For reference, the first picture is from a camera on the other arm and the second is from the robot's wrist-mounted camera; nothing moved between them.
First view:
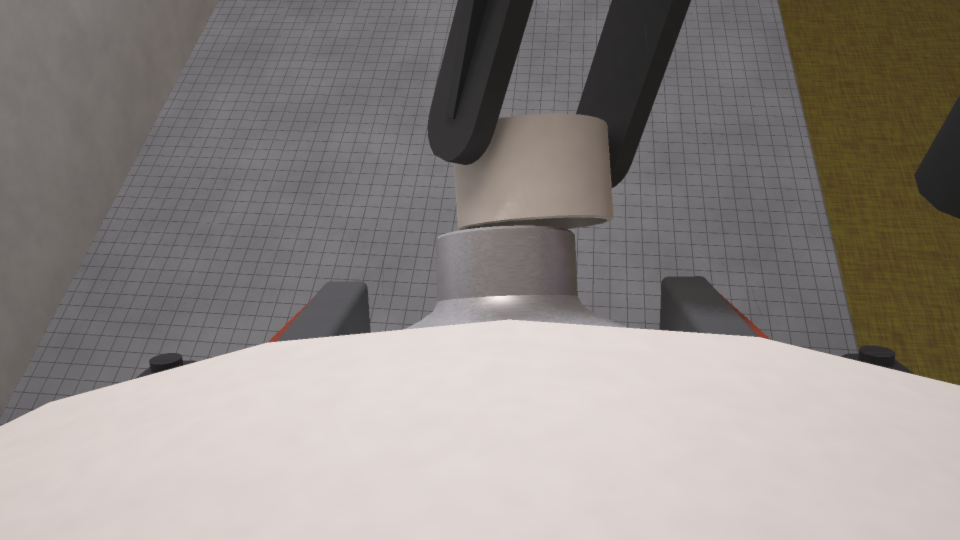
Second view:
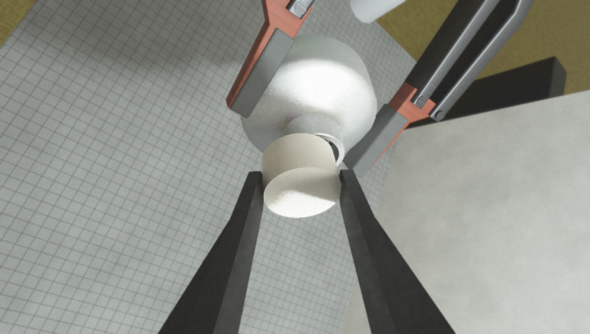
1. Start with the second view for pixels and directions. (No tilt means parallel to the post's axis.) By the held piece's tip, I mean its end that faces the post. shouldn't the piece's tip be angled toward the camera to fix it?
yes

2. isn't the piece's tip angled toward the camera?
no

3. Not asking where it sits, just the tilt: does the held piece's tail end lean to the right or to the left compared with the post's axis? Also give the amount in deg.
3° right

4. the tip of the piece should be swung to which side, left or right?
right

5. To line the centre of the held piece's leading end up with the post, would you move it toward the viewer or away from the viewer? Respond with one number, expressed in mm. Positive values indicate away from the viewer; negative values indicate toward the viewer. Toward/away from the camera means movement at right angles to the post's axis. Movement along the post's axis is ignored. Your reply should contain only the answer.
1.3

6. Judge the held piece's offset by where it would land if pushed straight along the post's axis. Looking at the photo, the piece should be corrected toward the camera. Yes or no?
No
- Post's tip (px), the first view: [504, 236]
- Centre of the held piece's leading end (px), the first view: [535, 226]
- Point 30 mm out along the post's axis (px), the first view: [498, 89]
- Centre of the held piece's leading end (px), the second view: [297, 160]
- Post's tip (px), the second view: [313, 156]
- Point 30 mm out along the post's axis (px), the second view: [320, 213]
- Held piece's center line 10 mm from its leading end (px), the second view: [300, 177]
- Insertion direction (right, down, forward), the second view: [-0.06, -0.77, 0.64]
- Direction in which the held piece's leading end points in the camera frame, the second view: [-0.12, -0.74, 0.66]
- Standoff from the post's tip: 2.3 mm
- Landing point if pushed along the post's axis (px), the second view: [297, 156]
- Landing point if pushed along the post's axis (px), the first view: [535, 237]

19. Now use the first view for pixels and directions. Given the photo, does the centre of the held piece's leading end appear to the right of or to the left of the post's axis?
Right

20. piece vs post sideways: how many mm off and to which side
6.3 mm, right

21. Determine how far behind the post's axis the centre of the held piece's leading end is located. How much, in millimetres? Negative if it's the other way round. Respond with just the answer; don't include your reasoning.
4.1
